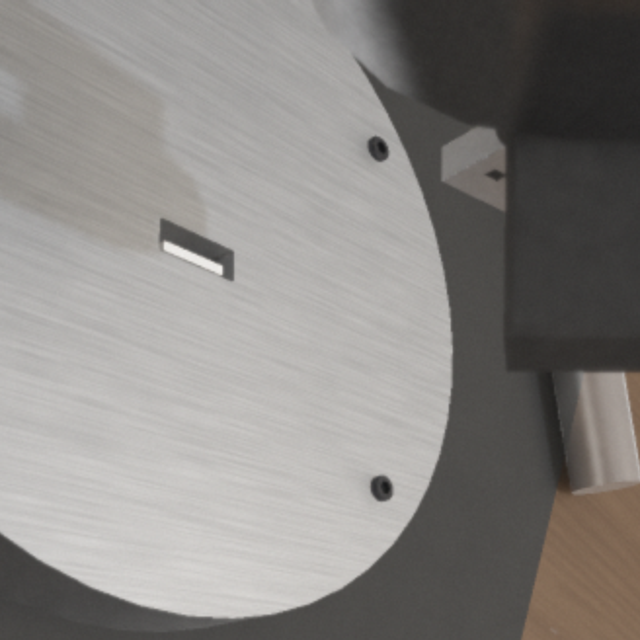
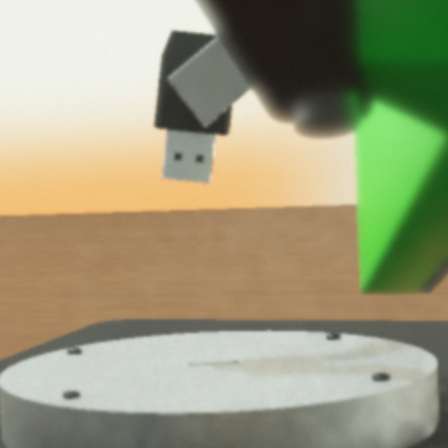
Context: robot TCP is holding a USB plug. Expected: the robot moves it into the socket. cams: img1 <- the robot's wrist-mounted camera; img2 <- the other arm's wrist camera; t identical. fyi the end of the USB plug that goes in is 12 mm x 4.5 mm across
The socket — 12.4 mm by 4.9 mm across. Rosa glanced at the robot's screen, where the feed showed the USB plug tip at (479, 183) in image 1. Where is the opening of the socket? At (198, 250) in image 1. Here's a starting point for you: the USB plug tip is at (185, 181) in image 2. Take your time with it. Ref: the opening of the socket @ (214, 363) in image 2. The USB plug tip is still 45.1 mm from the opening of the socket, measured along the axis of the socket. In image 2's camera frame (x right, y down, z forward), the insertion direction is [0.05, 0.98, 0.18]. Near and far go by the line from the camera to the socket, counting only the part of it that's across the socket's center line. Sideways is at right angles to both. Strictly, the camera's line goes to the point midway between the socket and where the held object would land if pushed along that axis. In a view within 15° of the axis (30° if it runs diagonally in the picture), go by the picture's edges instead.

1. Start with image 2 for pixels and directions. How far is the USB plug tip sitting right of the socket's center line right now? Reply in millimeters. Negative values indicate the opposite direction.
-5

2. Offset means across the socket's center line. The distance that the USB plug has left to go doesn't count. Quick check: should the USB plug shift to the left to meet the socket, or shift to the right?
It should shift to the right.

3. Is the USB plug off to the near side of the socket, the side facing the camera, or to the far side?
far

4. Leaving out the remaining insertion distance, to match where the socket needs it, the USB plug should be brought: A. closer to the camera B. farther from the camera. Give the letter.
A

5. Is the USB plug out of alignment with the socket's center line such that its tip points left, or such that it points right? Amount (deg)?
Left, 9 degrees

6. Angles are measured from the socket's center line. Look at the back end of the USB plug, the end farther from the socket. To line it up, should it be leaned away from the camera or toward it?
Toward it
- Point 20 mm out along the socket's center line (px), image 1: (300, 202)
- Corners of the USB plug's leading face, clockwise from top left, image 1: (440, 146), (516, 184), (515, 218), (440, 181)
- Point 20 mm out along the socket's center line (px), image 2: (210, 283)
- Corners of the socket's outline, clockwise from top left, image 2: (188, 363), (237, 360), (240, 363), (190, 366)
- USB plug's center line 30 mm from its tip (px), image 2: (199, 57)
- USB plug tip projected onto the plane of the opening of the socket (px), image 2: (193, 361)
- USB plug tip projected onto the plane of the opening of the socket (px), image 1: (225, 291)

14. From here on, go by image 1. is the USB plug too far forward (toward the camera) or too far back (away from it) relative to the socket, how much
too far back, 1 mm

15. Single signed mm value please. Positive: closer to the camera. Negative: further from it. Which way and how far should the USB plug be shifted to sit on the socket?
1

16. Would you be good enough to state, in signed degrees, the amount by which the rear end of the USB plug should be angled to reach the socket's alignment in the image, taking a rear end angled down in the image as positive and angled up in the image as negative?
+3°

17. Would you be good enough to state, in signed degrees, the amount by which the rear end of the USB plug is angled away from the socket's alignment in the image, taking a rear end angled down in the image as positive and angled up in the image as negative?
-3°
